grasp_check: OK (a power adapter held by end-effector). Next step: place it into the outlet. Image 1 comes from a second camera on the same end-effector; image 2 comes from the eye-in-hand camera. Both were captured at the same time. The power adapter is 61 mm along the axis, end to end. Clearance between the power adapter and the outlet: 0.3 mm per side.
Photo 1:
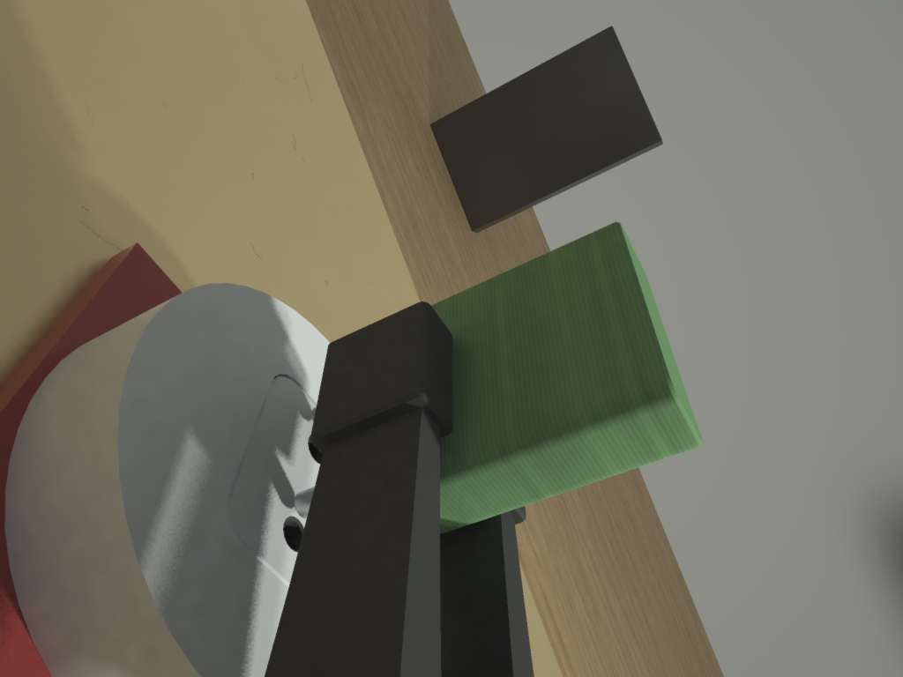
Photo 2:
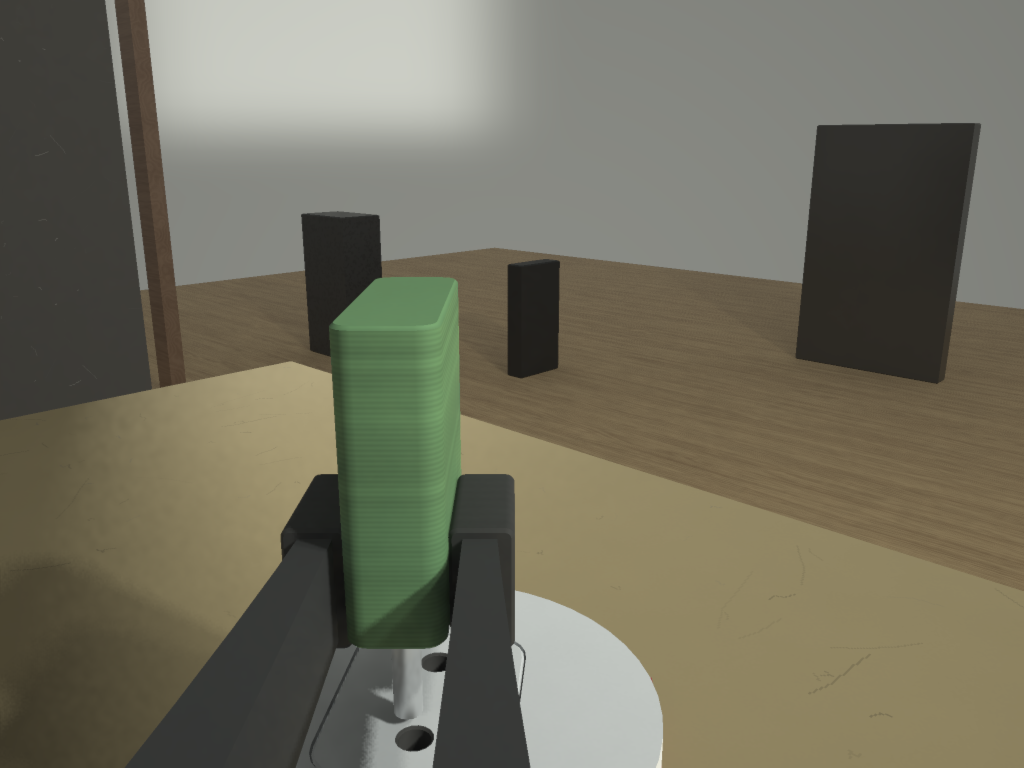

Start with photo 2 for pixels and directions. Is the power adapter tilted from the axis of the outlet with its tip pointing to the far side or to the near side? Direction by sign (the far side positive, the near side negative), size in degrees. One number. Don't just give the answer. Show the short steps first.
Tip at (415, 674)
50 mm back along its center line: (404, 375)
If it were straight, that would be at (404, 375)
The difference has a component of 0.0 px to the near side
At about 1.8 px/mm, that's 0.0 / 1.8 = 0.0 mm
Its tail end leans asin(0.0 / 50) = 0° that way
Answer: 0
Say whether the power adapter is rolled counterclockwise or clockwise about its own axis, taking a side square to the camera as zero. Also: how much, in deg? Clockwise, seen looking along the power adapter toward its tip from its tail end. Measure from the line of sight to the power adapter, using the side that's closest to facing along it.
7° clockwise
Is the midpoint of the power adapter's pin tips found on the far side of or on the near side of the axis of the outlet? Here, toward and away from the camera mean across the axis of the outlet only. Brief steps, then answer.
Photo 2: tip at (415, 674), outlet at (426, 697)
Photo 1: tip at (309, 460), outlet at (307, 488)
Let g be the gap along the axis, d the offset away from photo 2's camera, and s the offset to the right in photo 2
s ≈ -1.7 mm
In photo 2 it looks 3.6 mm out along the axis: 0.81 g + 0.59 d = 3.6
In photo 1 it looks -4.3 mm across the axis (down is positive): -0.77 d + 0.63 s = -4.3
Solving: g = 1.4 mm, d = 4.2 mm
Answer: far side
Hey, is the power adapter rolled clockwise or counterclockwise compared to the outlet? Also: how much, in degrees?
5° counterclockwise
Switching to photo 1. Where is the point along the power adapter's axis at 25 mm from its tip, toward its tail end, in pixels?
(437, 409)
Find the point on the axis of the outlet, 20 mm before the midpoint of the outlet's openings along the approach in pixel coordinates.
(408, 449)
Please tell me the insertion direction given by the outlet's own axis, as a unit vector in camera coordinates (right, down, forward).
[-0.87, 0.38, 0.32]
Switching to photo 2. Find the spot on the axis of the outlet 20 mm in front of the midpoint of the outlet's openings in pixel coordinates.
(423, 583)
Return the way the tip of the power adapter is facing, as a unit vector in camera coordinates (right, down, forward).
[0.00, 0.96, 0.27]
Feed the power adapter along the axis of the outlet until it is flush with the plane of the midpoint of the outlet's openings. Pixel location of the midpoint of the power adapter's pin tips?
(415, 682)
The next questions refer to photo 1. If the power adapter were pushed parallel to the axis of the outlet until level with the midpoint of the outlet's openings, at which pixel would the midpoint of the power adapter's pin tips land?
(302, 463)
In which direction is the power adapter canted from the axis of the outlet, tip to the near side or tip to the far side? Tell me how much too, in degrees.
0°
